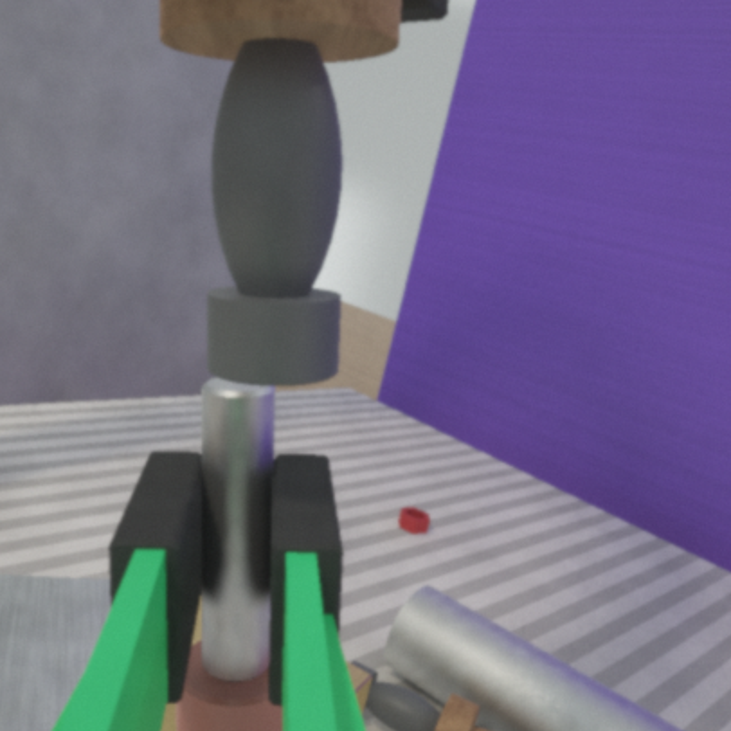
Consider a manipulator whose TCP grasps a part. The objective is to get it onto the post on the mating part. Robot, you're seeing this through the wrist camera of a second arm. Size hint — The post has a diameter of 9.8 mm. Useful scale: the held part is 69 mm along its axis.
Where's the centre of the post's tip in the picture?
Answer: (238,383)
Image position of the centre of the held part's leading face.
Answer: (272,370)
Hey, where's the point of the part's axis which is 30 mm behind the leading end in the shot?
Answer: (278,93)
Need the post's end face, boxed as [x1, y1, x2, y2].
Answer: [206, 375, 270, 391]
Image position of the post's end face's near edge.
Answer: (238,391)
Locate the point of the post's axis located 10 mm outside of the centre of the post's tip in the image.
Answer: (239,309)
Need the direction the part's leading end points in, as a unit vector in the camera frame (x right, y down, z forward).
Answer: [-0.02, 0.98, 0.22]
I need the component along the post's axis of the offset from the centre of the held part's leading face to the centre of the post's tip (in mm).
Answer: 5 mm
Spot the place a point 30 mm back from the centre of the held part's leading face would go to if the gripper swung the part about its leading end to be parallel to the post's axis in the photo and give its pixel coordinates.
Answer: (278,93)
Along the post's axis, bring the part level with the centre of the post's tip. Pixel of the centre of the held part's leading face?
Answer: (271,414)
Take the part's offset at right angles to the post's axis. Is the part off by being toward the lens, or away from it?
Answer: Toward the lens, 14 mm.
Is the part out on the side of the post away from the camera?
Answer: No
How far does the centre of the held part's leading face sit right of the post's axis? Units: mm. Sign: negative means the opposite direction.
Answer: 4
